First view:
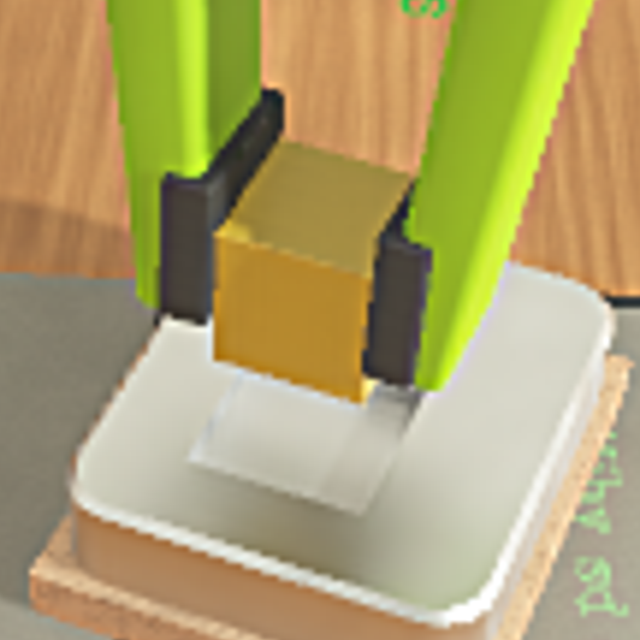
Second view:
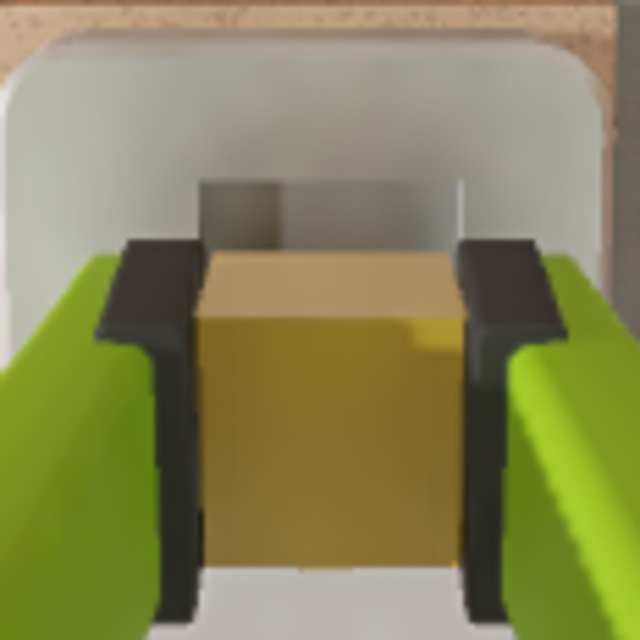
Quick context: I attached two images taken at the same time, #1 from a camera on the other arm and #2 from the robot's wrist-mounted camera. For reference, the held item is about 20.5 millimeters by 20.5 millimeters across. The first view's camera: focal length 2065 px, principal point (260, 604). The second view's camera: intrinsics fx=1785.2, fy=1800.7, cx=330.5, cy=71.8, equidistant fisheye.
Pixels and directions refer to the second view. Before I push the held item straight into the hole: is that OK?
Yes. It's lined up and straight, so guide it straight in.
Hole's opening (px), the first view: (308, 424)
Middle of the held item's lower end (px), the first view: (316, 333)
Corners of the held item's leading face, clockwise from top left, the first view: (273, 264), (416, 306), (362, 407), (213, 361)
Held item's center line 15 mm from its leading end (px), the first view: (322, 245)
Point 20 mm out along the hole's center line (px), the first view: (315, 315)
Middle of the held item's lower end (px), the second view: (330, 366)
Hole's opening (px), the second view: (330, 310)
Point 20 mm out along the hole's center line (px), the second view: (330, 369)
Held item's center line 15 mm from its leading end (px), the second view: (331, 420)
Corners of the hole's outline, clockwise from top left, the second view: (197, 179), (463, 179), (459, 434), (201, 434)
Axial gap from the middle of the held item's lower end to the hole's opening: 16 mm
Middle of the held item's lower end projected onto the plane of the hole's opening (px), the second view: (330, 319)
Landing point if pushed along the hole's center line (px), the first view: (310, 420)
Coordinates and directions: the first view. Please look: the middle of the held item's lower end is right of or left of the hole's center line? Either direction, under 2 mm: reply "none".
none
